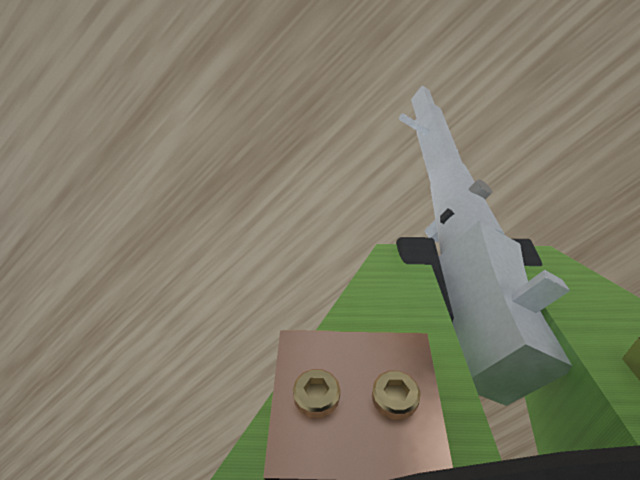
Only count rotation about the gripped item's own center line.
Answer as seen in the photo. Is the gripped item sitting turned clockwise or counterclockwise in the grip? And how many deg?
Clockwise, 32°
